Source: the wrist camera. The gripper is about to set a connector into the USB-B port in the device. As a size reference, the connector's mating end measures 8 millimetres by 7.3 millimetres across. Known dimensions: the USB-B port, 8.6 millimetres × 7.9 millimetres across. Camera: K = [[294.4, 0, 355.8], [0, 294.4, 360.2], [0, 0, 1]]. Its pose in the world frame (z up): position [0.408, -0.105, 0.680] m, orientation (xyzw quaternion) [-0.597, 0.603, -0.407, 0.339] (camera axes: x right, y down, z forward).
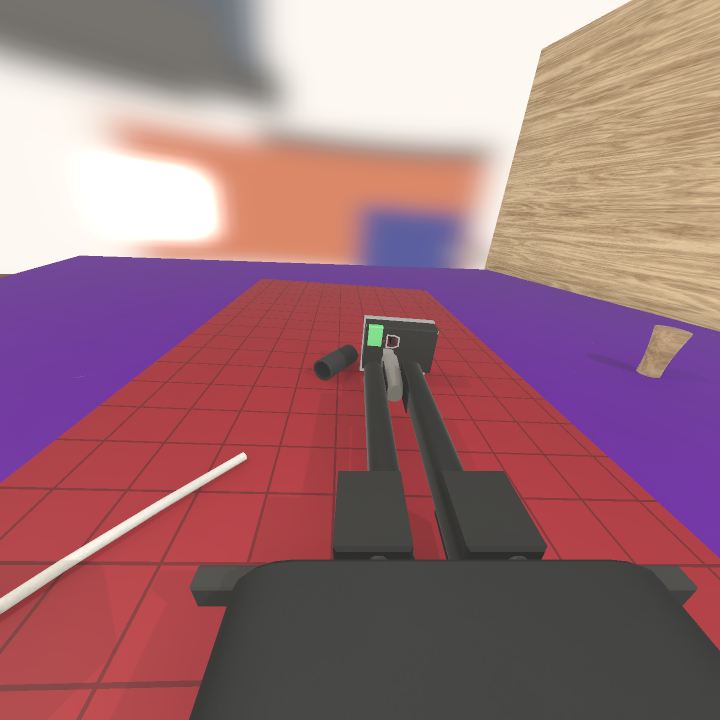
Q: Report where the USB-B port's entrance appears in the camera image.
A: (392, 341)

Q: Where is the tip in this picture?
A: (387, 353)

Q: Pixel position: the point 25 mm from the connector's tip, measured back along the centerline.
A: (390, 371)

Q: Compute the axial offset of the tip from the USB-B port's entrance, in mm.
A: 11.1

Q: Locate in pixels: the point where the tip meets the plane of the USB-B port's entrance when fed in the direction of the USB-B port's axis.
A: (386, 347)

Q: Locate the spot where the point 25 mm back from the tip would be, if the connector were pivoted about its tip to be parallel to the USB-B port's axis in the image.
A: (391, 369)

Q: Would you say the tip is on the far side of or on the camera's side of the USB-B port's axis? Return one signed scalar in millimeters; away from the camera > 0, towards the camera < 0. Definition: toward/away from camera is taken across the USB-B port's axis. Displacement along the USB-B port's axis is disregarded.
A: 3.2

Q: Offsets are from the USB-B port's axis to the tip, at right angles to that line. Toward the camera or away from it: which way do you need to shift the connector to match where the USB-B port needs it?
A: Toward

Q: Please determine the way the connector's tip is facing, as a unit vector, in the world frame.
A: [1.00, -0.07, 0.05]

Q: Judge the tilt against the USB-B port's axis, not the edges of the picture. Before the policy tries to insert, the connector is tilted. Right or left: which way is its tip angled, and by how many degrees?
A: Right, 2 degrees

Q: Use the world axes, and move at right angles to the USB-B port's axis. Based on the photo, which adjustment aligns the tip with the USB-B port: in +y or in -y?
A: -y

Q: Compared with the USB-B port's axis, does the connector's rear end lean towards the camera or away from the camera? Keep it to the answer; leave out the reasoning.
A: away

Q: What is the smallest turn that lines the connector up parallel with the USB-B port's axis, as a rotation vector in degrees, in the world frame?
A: [0, 3, 1]

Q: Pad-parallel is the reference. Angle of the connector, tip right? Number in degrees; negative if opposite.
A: 1

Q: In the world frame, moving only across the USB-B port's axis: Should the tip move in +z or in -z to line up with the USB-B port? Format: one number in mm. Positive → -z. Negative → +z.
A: -5.0

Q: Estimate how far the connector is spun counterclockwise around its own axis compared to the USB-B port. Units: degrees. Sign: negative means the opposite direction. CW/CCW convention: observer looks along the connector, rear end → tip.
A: 4

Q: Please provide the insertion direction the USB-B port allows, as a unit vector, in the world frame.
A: [1.00, -0.06, 0.00]

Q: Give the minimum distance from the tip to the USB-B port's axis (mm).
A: 6.4
